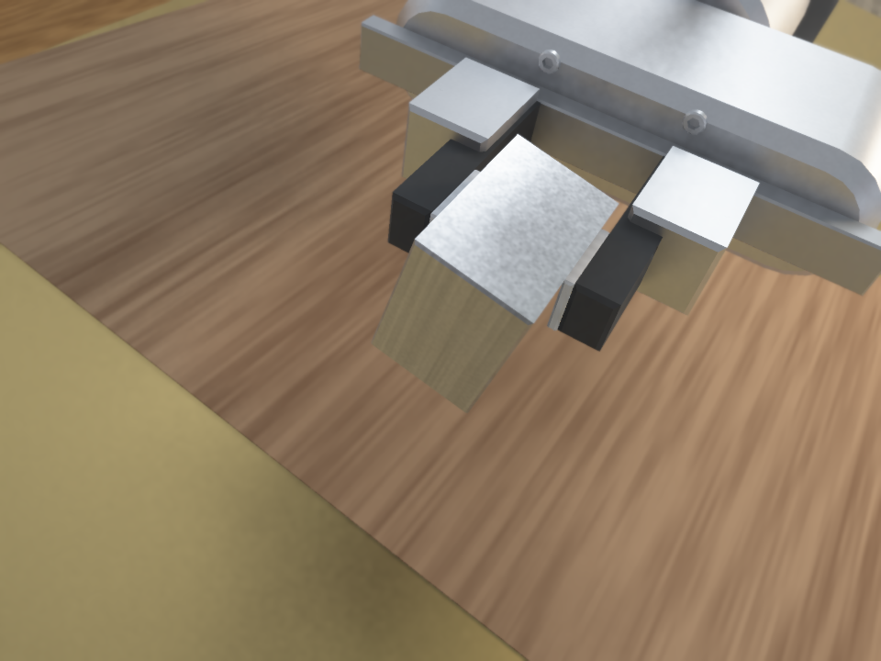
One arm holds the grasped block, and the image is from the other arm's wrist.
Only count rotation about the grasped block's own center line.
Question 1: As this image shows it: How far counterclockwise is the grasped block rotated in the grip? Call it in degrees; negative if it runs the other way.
-12
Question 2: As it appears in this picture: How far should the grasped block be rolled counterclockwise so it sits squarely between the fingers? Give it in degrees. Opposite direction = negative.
12
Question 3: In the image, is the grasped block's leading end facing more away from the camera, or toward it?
Toward
